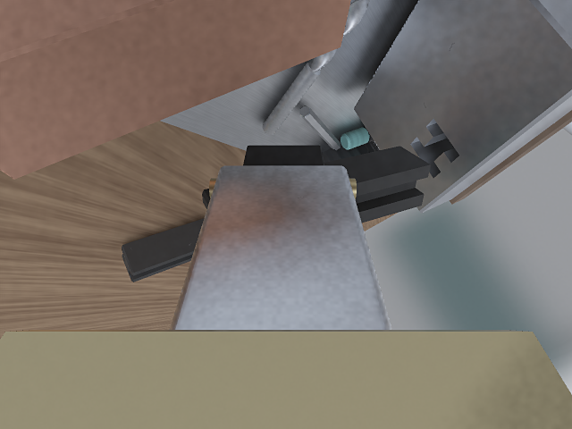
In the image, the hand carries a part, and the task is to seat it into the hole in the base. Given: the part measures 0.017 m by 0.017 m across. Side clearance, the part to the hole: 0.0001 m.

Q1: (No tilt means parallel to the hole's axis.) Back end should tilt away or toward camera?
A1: toward
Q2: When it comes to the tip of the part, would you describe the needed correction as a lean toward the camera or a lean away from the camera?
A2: Away
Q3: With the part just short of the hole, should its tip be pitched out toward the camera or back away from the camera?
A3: Back away from the camera
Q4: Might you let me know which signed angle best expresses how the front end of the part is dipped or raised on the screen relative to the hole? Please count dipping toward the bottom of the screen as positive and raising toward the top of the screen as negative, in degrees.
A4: +6°
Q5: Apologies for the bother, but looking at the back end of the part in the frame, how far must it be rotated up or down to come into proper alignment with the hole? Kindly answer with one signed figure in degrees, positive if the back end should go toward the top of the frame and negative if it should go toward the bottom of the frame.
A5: -6°
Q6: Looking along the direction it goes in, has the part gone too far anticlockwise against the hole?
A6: Yes
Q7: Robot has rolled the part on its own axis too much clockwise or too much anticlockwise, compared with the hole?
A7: anticlockwise
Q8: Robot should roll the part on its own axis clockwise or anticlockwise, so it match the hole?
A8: clockwise
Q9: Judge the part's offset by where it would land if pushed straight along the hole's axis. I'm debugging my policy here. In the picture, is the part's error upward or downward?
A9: Downward
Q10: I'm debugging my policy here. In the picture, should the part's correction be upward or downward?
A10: Upward
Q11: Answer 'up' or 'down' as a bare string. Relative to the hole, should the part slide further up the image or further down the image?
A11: up
